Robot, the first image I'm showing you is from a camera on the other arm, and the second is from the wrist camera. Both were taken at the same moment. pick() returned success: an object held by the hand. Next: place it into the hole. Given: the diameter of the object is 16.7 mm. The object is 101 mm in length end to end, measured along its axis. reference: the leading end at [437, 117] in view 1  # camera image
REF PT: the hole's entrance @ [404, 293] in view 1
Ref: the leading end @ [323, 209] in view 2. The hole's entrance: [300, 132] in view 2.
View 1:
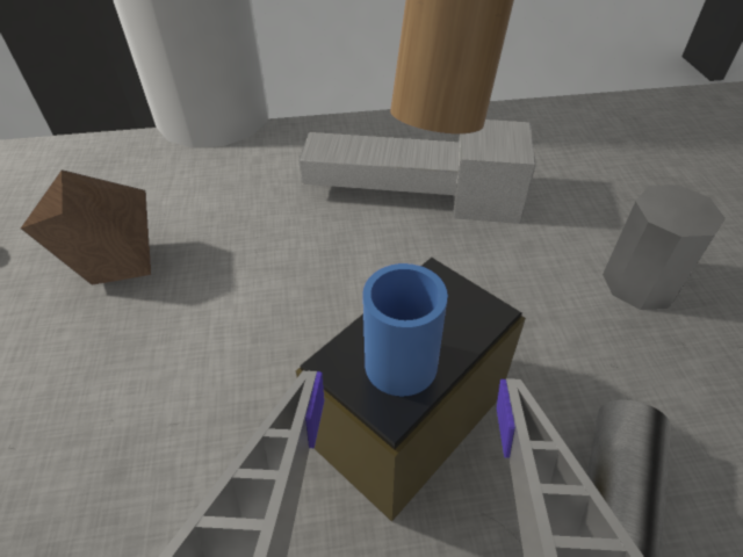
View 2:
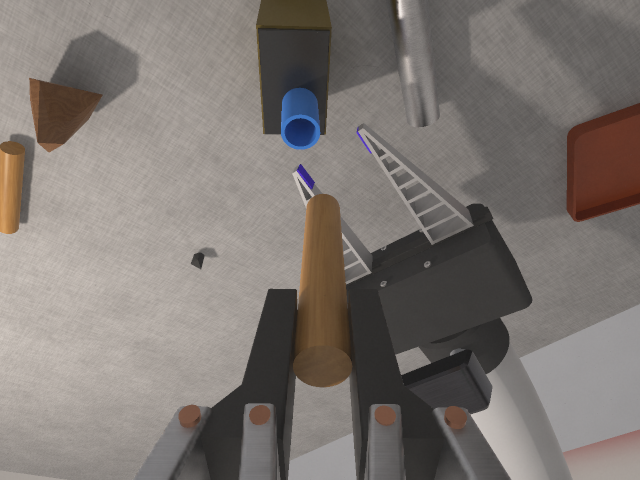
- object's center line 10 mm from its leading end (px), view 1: [448, 57]
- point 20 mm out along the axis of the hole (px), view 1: [407, 240]
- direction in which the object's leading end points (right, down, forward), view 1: [-0.13, 0.82, 0.56]
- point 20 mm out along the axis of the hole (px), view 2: [301, 151]
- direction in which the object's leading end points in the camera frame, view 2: [0.01, -0.49, 0.87]
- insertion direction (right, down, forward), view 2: [-0.05, -0.70, 0.71]
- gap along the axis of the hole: 61.2 mm
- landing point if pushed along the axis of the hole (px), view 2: [317, 142]
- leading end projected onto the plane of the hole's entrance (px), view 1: [418, 328]

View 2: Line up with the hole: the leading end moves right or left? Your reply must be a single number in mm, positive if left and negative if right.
10.1

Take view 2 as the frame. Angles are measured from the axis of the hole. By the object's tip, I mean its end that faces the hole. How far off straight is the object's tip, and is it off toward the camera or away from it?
15°, away from the camera

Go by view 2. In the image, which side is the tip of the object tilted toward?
Right

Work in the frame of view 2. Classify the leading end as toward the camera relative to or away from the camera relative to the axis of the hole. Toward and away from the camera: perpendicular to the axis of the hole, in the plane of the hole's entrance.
away

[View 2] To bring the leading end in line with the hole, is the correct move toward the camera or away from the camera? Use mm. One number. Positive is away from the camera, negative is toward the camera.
-7.4

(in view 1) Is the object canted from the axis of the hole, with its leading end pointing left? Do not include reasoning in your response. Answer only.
yes

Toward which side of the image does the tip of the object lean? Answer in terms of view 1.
Left

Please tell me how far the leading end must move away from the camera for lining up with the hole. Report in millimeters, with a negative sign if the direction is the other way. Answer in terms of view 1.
11.7

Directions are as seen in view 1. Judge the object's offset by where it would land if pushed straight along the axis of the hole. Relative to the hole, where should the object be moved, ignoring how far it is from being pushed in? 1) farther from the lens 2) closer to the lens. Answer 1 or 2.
1
